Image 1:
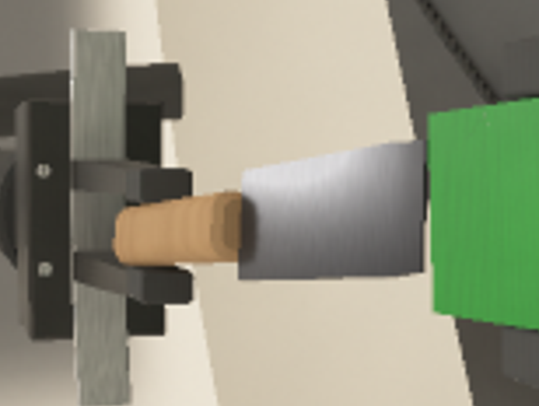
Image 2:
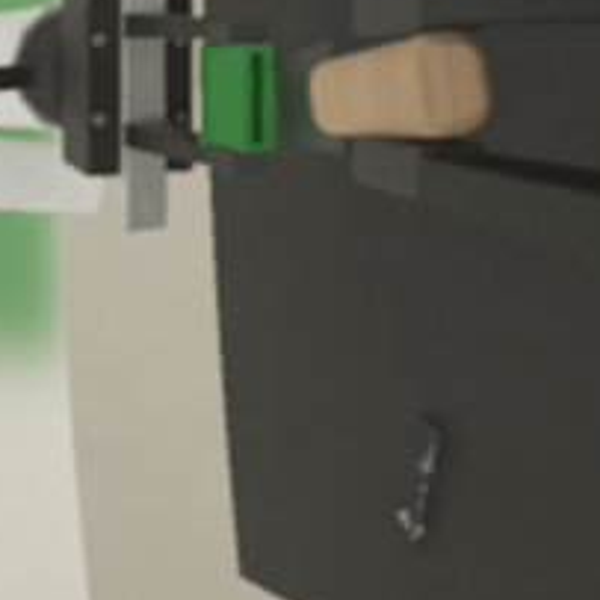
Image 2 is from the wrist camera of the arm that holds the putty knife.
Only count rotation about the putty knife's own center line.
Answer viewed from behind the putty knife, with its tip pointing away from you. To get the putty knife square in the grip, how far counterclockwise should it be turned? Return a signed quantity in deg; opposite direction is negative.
-7
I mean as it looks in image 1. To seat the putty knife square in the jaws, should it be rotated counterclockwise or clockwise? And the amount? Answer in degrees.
counterclockwise, 7 degrees
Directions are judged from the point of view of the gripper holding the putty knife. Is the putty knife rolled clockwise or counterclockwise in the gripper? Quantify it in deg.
counterclockwise, 7 degrees
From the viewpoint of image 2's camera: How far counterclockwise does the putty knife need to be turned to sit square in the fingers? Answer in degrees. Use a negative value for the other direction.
-7
